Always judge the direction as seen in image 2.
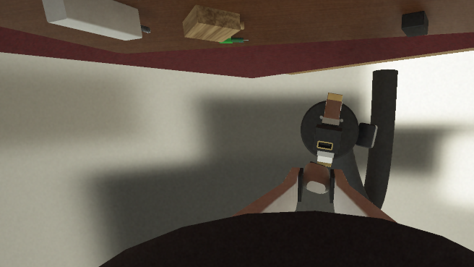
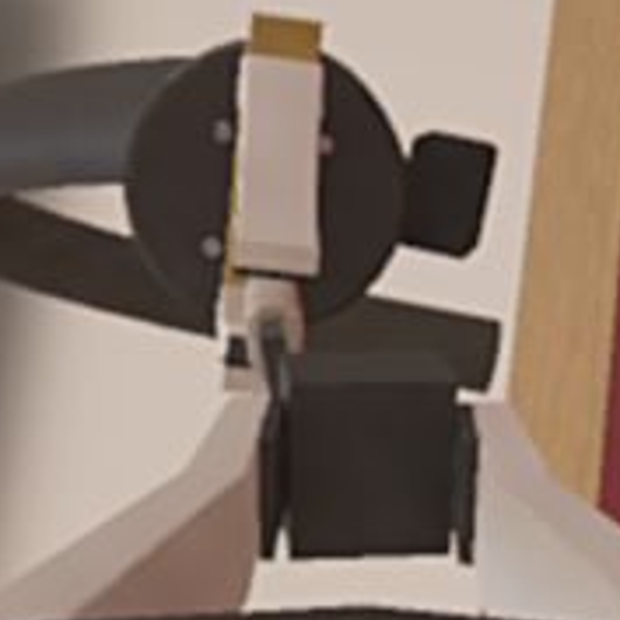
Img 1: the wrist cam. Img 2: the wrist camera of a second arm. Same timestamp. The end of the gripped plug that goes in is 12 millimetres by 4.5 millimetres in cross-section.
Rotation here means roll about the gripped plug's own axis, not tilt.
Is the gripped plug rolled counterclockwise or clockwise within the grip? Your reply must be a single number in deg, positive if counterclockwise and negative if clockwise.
16.0
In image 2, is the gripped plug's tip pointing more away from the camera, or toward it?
toward
